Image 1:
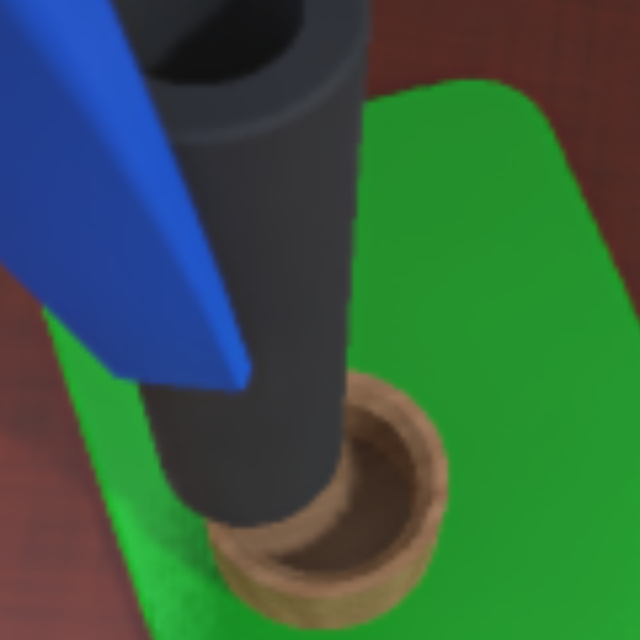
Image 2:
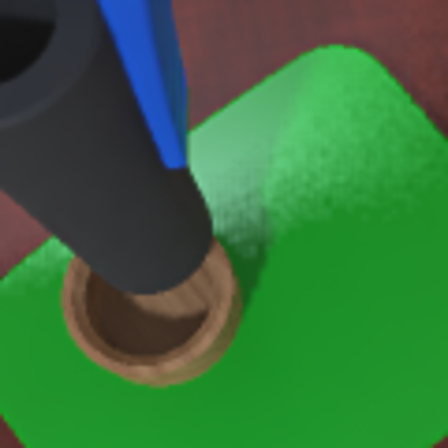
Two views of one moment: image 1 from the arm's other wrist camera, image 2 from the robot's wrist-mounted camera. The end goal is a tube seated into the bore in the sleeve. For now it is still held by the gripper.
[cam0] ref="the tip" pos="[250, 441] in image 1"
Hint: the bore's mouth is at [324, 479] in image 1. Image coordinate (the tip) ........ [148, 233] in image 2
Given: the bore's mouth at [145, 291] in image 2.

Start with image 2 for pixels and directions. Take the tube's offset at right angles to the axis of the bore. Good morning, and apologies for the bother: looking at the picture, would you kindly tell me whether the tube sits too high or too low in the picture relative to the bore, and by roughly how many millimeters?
Too high, by 10.0 mm

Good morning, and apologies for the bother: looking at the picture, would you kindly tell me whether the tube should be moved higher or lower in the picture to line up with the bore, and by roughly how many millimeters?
Lower, by 10.0 mm

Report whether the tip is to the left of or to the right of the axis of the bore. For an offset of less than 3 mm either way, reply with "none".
none

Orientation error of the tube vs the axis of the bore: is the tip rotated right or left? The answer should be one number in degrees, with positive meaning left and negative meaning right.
0
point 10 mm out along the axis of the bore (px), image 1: [324, 449]
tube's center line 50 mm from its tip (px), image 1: [228, 240]
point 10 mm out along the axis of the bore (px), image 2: [134, 279]
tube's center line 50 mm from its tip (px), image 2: [76, 137]
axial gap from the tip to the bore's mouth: 3.4 mm
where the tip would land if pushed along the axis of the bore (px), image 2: [152, 238]
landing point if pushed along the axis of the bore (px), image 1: [251, 451]
